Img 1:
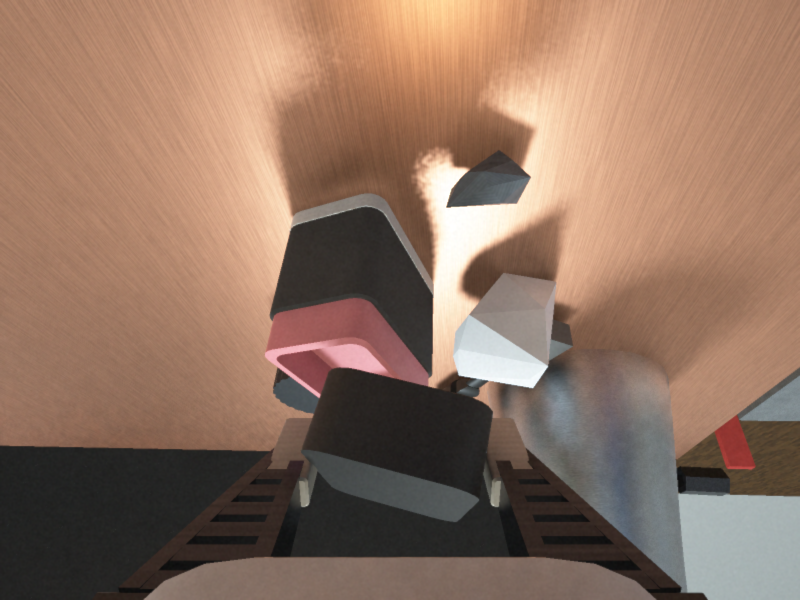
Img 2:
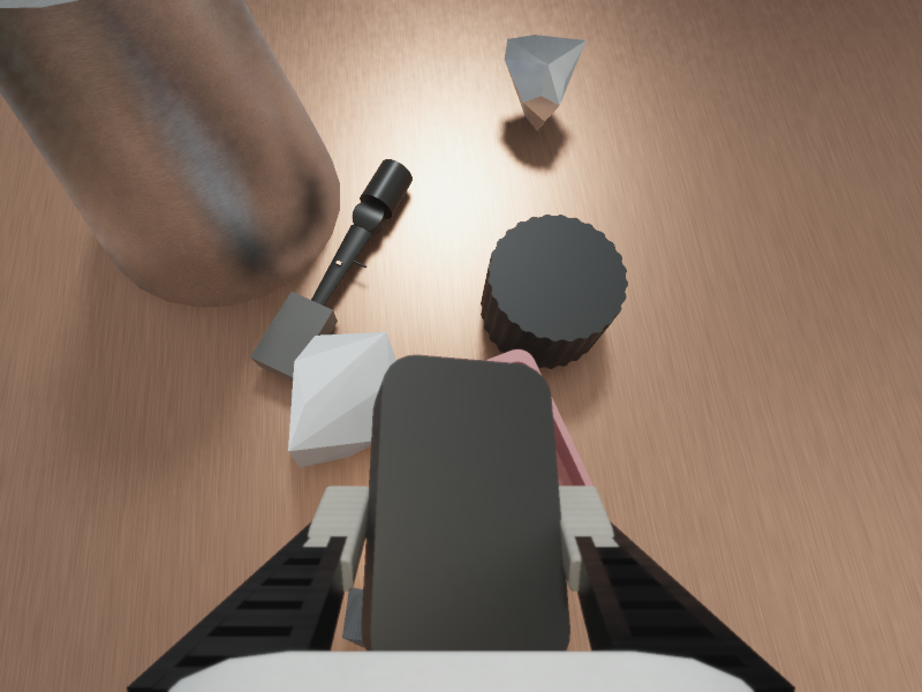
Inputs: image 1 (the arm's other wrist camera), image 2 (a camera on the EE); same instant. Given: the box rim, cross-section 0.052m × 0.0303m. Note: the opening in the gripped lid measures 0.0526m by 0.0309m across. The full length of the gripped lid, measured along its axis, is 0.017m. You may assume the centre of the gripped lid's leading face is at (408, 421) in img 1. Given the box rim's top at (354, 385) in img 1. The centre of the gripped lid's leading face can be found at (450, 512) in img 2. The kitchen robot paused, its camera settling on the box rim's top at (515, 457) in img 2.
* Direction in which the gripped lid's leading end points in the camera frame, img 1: [0.25, -0.84, 0.48]
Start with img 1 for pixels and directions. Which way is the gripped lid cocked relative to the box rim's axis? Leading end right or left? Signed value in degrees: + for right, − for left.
11.2
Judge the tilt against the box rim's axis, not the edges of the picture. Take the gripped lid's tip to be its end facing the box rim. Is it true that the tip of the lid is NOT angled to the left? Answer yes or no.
yes
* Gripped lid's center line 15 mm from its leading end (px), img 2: (469, 502)
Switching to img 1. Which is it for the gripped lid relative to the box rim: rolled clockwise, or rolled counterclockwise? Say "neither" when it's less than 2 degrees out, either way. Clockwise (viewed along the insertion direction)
Clockwise
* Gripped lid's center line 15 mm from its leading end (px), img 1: (393, 482)
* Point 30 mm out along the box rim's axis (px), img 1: (341, 493)
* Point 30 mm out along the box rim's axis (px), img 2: (536, 435)
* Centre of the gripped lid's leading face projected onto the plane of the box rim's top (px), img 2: (448, 515)
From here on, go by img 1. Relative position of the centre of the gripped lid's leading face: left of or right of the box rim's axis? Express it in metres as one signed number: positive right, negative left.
0.015
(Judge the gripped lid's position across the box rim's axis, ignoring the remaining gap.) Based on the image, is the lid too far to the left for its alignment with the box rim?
No
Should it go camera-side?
No.
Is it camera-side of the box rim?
Yes.
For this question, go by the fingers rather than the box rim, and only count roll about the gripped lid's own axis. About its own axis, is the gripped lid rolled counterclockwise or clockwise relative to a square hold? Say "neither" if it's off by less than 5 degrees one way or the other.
neither
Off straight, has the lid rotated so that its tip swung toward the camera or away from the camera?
Toward the camera
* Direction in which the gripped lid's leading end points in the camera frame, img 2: [-0.25, 0.39, 0.89]
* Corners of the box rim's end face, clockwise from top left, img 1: (257, 352), (361, 334), (431, 411), (348, 420)
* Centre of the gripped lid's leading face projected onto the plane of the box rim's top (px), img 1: (410, 366)
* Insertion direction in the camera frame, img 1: [0.05, -0.83, 0.56]
